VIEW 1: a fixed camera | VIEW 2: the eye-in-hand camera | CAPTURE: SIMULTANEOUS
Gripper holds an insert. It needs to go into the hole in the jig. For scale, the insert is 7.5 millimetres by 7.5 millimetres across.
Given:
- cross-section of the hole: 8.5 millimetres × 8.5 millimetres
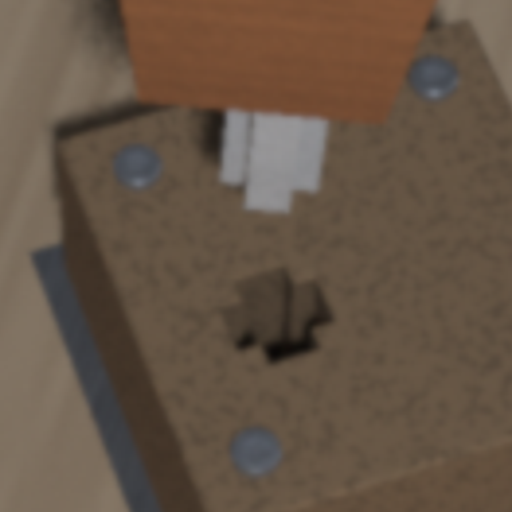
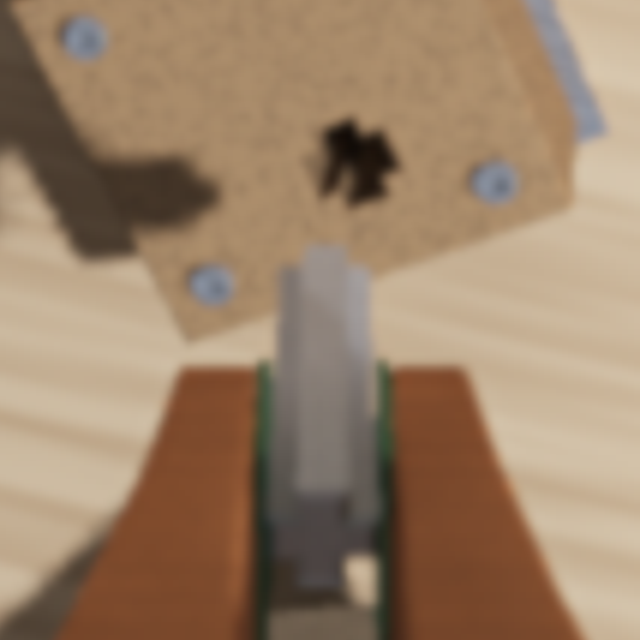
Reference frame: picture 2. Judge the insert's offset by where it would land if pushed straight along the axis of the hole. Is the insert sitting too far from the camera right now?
Yes
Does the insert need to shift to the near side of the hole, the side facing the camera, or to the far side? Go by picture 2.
near
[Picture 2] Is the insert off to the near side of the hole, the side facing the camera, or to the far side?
far
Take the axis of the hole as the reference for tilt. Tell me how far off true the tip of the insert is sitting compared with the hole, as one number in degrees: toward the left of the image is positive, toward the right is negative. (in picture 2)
5.8°
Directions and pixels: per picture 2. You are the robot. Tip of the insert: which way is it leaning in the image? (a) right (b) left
b
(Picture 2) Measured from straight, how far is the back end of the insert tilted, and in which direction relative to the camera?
4.1°, toward the camera
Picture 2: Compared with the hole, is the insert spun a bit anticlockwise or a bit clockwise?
clockwise
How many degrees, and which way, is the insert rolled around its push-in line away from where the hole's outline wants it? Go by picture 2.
24.8° clockwise.
